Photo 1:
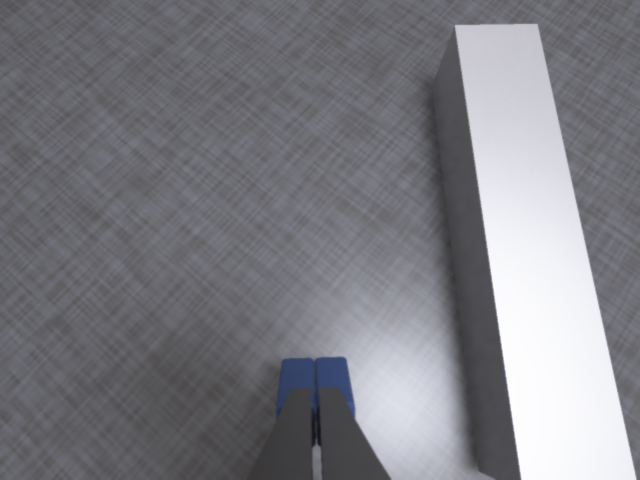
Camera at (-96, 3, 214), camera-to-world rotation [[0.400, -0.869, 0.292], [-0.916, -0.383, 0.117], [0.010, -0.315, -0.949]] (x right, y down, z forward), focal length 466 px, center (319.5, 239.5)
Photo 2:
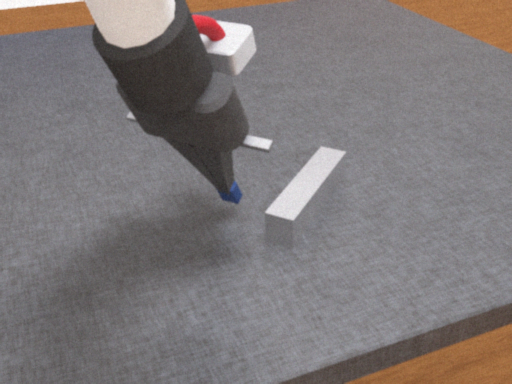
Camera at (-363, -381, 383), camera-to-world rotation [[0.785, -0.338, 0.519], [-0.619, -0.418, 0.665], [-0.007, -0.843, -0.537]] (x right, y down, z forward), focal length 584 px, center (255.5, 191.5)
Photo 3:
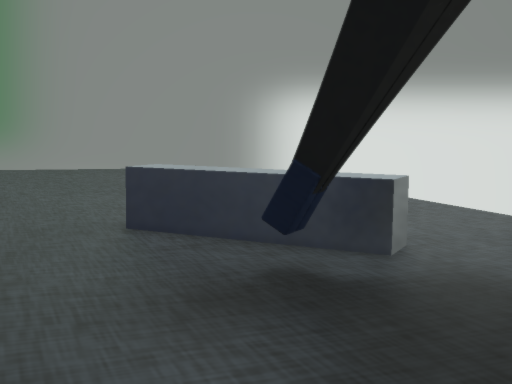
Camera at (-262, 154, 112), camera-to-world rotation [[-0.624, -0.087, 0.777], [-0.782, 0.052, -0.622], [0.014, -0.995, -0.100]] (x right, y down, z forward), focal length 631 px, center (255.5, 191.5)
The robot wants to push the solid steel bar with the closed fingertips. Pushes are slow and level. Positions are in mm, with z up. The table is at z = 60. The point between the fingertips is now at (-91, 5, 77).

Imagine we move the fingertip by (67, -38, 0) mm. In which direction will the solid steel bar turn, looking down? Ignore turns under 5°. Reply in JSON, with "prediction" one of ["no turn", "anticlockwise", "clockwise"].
{"prediction": "no turn"}

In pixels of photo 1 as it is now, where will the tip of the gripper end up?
(509, 223)

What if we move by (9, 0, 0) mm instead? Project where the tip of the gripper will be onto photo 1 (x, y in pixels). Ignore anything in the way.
(326, 346)

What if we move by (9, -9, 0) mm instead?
(356, 359)
